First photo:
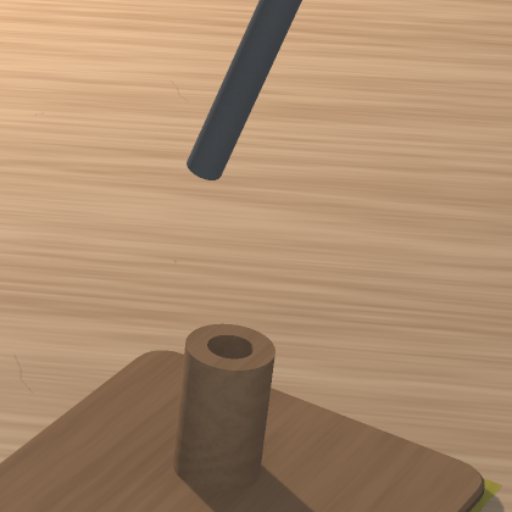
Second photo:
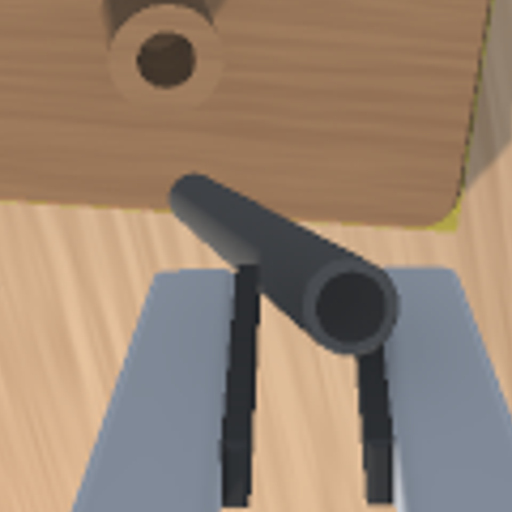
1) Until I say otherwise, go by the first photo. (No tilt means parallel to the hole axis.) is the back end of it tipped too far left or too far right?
right
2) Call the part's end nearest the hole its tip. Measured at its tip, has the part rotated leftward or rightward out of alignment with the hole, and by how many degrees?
Leftward, 15.8°
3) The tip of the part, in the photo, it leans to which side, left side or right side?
left
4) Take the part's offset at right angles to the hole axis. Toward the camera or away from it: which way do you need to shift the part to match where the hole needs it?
Toward
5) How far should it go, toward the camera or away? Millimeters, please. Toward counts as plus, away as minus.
+2.2 mm
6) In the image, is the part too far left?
Yes
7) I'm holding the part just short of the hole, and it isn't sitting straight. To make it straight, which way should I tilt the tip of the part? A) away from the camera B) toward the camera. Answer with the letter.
B
